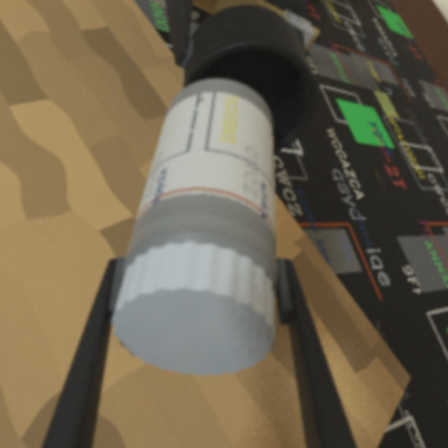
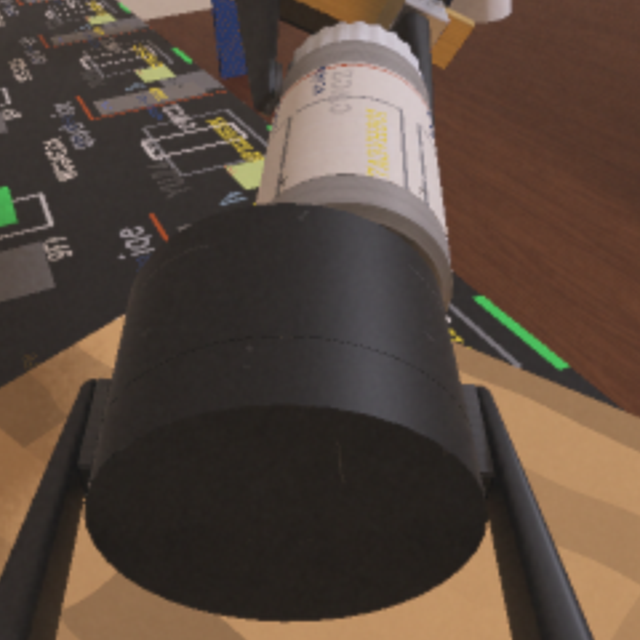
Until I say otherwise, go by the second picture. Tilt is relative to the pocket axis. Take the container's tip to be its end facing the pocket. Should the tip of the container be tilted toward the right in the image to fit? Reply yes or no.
yes
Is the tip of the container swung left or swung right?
It's swung left.
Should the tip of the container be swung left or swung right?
It should be swung right.
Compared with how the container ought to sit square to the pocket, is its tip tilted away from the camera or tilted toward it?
Toward it
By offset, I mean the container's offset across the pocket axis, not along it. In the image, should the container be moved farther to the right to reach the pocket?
No
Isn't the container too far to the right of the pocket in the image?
Yes
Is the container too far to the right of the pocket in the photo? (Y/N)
Y
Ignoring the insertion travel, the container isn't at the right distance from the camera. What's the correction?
Bring it closer to the camera.
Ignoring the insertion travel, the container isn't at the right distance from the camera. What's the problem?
It's too far from the camera.
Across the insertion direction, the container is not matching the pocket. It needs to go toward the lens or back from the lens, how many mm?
Toward the lens, 6 mm.
